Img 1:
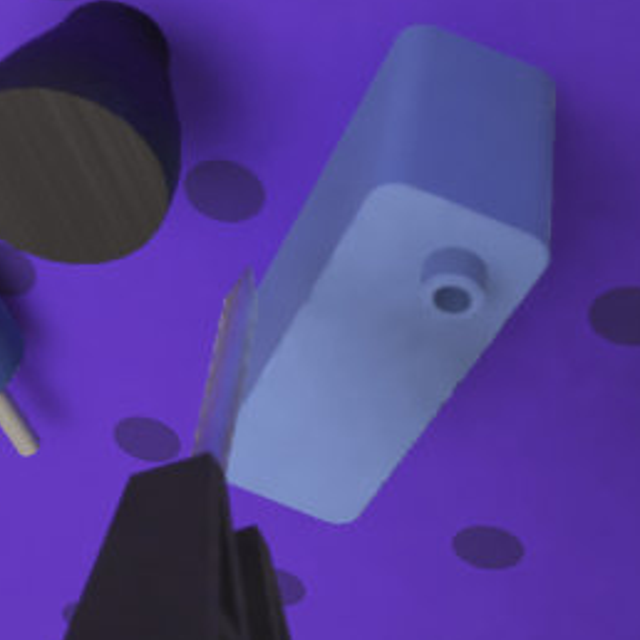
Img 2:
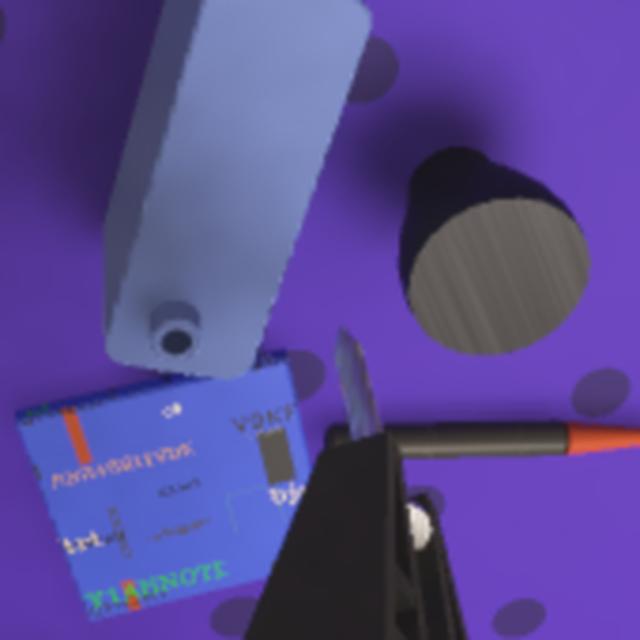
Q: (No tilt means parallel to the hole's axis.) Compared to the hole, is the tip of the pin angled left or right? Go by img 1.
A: Left.
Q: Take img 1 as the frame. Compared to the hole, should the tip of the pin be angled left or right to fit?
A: Right.
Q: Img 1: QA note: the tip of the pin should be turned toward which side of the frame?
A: Right
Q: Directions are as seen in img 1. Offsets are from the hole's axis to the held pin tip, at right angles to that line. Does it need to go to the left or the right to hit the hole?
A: right
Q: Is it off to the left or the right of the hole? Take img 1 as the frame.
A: left
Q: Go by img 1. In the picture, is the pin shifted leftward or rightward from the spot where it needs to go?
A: It's shifted leftward.
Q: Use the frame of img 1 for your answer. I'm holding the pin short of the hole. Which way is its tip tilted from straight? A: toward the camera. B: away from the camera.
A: A
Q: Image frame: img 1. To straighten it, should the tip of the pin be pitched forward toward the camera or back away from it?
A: The tip should be pitched back away from the camera.
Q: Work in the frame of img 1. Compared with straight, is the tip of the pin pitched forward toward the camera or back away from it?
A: The tip is pitched forward toward the camera.
